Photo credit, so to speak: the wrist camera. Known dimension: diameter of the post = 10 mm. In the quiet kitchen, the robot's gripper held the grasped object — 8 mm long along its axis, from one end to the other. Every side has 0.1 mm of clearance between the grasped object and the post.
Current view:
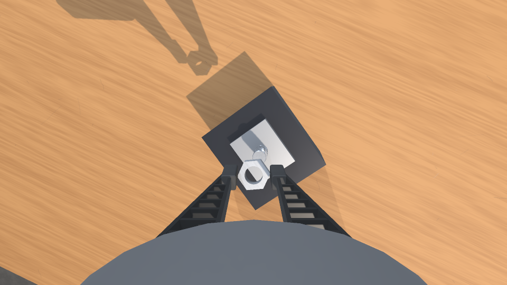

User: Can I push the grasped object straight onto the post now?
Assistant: Not yet. Swing the grasped object's tail end 3.5 degrees left and 7.6 degrees down in the image, pivoting on its leading end. Shift the grasped object 0.002 m up in the image. Then guide it straight on.
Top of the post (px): (259, 157)
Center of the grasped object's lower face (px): (254, 172)
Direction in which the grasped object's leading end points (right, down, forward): [0.05, -0.05, 1.00]
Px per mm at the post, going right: 1.4
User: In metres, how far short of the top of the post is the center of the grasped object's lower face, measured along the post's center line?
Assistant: Hard to tell from nearly end-on: roughly 0.027 to 0.049 m. A look from the side would settle it.
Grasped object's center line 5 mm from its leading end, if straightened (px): (253, 175)
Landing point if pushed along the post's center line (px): (259, 159)
